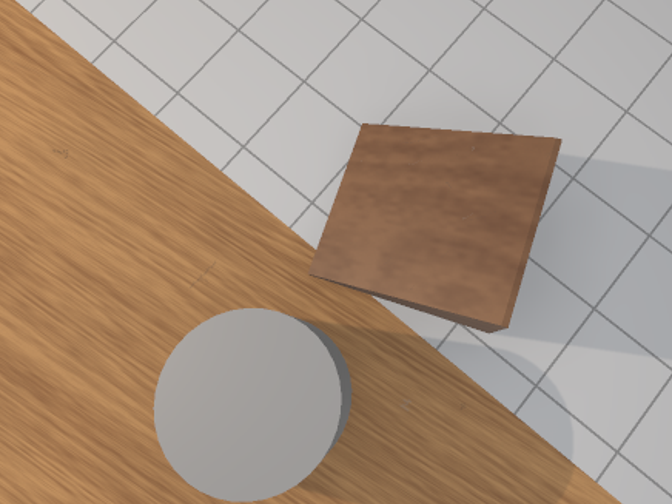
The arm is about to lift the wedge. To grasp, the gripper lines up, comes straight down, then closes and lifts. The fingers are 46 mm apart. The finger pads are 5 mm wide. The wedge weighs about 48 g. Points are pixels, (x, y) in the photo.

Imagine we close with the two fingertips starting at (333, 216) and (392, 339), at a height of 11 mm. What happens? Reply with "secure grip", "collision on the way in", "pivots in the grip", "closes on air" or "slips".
slips
